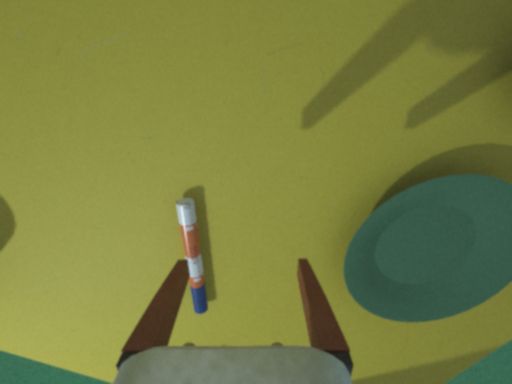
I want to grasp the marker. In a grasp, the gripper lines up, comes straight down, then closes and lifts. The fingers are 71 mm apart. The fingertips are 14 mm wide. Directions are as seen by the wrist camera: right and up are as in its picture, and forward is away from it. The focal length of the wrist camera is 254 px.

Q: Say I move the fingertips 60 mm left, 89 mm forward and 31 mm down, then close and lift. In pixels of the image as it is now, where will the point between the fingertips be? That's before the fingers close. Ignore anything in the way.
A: (187, 271)

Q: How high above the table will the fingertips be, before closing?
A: 22 mm

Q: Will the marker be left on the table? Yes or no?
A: Yes

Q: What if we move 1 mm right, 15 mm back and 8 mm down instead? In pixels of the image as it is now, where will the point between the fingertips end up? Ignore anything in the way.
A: (243, 286)

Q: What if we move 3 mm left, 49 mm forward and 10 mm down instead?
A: (241, 262)

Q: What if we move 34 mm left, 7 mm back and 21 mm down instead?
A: (187, 303)

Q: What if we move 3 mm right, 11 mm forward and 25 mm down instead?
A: (247, 298)

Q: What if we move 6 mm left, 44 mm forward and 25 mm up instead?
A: (238, 221)

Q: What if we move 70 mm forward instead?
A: (246, 244)

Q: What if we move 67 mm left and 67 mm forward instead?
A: (174, 245)

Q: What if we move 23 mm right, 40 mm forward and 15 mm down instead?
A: (273, 270)
